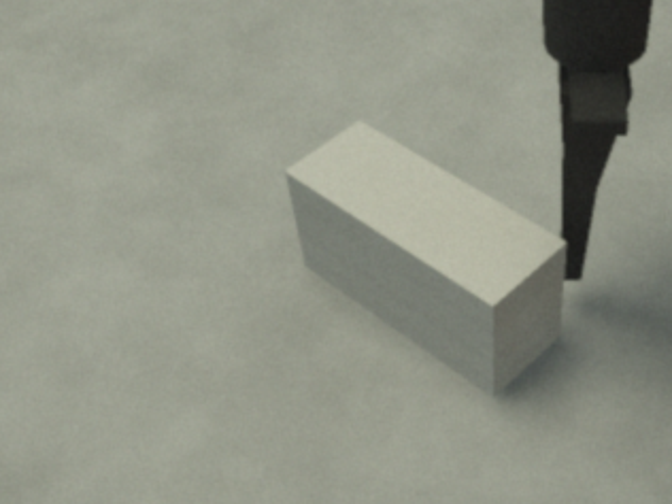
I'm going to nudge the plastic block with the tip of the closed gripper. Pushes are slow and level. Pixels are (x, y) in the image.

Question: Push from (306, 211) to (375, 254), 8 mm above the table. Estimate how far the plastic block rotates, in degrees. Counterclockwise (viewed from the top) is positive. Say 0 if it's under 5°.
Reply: 0

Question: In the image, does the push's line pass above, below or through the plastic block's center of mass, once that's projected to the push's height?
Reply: Through it

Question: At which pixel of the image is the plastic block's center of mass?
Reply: (424, 255)

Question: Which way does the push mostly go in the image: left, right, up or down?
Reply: right
